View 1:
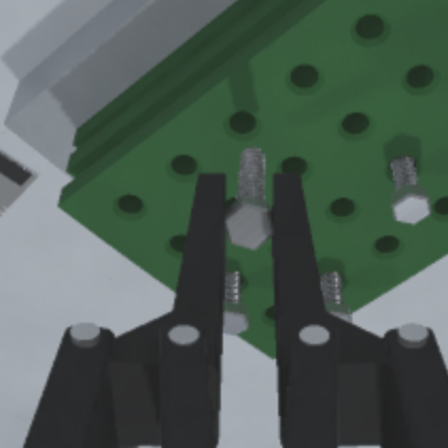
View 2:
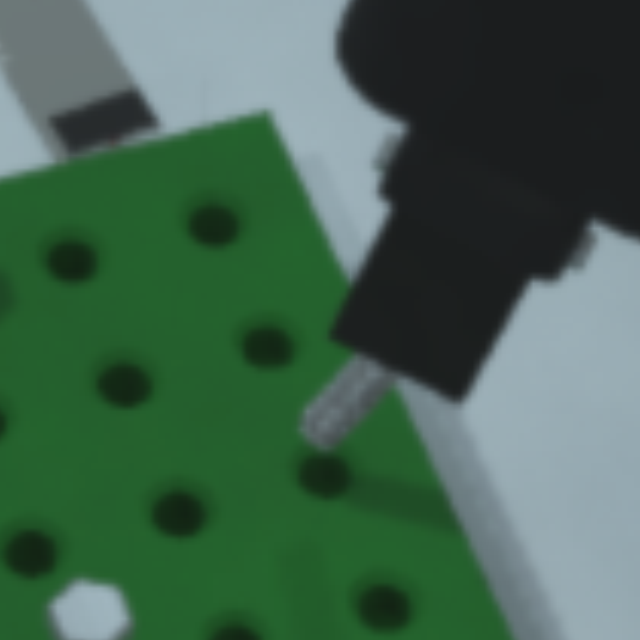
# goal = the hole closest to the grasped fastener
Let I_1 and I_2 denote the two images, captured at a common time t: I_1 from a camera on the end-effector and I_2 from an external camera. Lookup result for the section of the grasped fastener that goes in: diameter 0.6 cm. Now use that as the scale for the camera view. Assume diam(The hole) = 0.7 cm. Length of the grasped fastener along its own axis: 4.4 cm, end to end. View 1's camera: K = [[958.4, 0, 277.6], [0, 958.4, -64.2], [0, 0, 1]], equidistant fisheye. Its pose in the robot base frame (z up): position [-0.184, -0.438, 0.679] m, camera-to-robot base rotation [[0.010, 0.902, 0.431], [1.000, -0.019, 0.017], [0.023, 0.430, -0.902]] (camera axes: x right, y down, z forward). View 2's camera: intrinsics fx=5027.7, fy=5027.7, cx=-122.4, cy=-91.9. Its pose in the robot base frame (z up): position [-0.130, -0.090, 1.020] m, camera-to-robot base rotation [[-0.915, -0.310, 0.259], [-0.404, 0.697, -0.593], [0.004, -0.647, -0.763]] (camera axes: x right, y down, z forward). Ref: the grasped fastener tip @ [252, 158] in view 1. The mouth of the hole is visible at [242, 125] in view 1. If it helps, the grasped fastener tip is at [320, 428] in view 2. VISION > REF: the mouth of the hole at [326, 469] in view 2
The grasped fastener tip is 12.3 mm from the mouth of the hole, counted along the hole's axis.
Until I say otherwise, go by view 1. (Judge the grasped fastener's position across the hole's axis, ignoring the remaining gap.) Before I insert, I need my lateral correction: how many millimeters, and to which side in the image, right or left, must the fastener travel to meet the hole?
2.6 mm, left
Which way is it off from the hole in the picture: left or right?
Right
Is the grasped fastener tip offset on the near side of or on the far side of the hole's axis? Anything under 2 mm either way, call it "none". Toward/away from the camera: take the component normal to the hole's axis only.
none
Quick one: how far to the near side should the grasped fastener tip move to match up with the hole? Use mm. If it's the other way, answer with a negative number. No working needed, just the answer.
0.6
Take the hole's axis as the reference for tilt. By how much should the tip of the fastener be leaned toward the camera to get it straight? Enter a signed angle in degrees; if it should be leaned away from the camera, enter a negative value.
20°
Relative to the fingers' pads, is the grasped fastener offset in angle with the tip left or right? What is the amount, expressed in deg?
Right, 1°
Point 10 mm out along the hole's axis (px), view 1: [242, 150]
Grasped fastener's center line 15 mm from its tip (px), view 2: [369, 376]
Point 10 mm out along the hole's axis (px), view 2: [332, 425]
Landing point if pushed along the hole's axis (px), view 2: [314, 483]
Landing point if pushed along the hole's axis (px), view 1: [252, 127]
